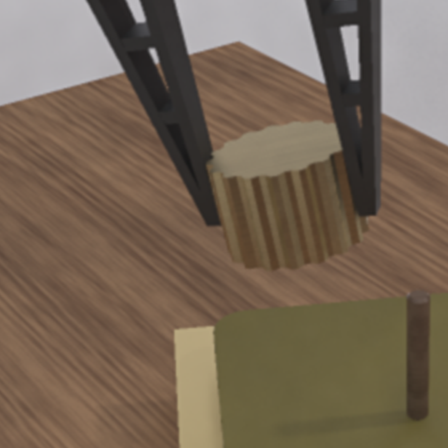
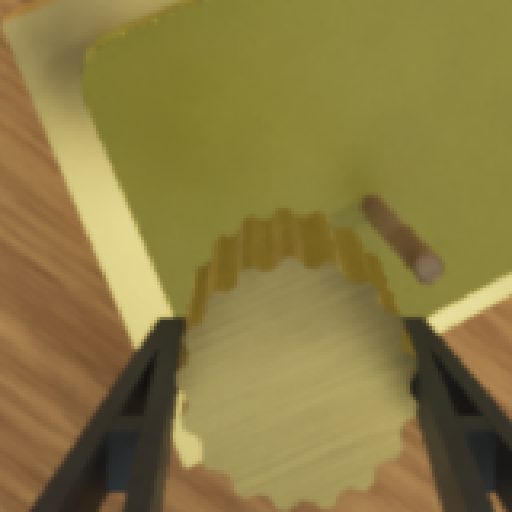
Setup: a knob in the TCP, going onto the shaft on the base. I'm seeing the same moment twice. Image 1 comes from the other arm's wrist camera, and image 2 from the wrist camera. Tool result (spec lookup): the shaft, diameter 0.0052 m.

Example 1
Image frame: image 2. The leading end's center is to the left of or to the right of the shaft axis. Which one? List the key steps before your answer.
Leading end at (290, 312), shaft at (430, 269)
Gap along the axis ≈ 10.8 mm
Pushed straight on, it lands at (276, 282)
Its miss has a component of 154.6 px to the left
Scale that way ≈ 5.82 px/mm
Offset = 154.6 / 5.82 = 26.6 mm
=> left
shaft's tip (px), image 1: (418, 294)
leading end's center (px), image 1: (298, 238)
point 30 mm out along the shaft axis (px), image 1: (419, 168)
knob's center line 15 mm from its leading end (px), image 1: (284, 174)
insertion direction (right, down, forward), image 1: [0.03, 0.85, 0.53]
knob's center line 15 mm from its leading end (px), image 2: (295, 360)
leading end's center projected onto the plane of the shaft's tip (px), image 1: (300, 281)
